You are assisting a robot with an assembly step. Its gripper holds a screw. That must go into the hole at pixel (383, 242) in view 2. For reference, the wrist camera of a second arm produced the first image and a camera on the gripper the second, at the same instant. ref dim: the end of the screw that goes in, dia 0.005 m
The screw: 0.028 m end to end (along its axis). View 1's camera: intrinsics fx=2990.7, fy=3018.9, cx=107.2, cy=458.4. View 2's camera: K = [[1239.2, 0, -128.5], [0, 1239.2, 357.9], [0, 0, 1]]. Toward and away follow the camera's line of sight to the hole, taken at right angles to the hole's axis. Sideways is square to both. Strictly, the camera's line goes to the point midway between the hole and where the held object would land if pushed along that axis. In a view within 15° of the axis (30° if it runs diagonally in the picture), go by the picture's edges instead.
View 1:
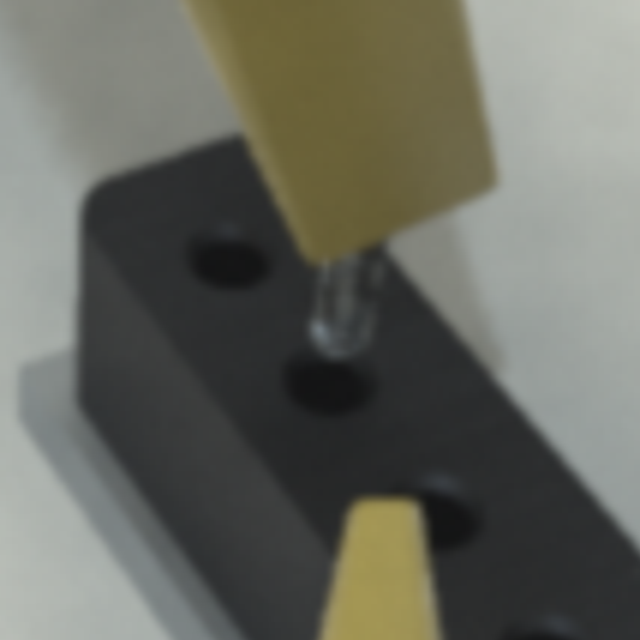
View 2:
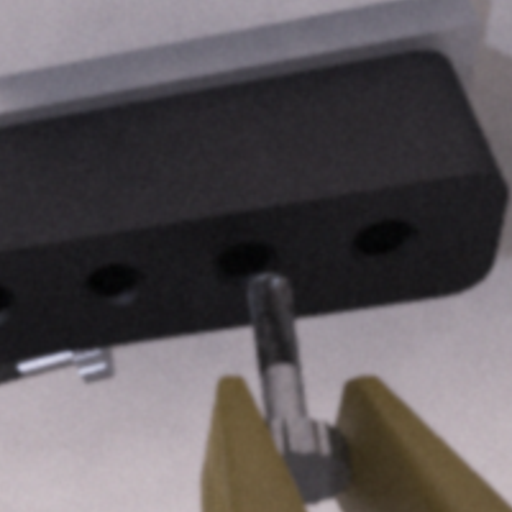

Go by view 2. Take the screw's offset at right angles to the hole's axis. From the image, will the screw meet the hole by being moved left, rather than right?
No
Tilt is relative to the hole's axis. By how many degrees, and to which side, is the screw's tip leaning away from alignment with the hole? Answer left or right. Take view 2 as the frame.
5.1 degrees, right
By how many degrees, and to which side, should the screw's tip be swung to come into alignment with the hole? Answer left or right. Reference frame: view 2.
5.1 degrees, left
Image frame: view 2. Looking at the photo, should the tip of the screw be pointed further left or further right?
It should be pointed further left.
